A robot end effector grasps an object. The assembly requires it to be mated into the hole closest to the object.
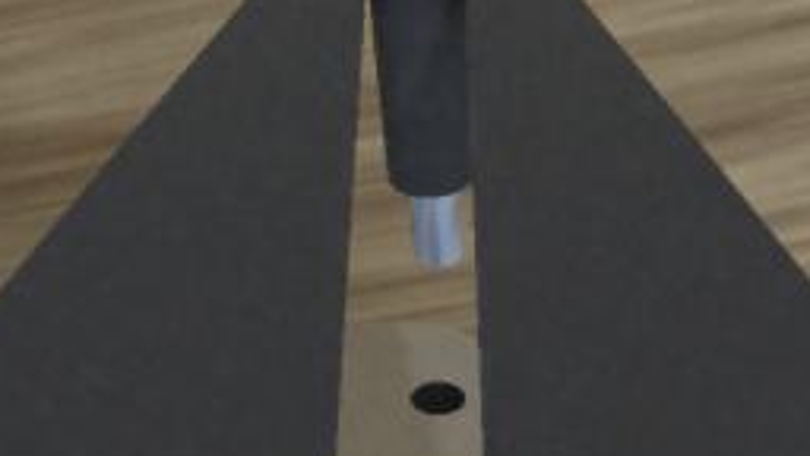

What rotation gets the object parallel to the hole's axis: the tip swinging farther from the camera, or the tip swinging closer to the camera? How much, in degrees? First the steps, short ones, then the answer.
If it were straight, the object would be seen about 57° from end-on
It's seen about 53° from end-on
Its back end leans 57 - 53 = 4° closer to the camera, so its tip points farther from the camera
So: Closer, 4°
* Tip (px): (440, 257)
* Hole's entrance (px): (438, 398)
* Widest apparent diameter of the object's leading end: 36 px
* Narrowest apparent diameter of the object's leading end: 22 px
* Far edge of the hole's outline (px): (438, 382)
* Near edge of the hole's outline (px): (438, 415)
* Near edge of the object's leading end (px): (440, 268)
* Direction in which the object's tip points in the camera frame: [0.07, 0.88, 0.46]
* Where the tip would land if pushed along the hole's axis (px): (439, 397)
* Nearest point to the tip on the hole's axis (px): (438, 258)
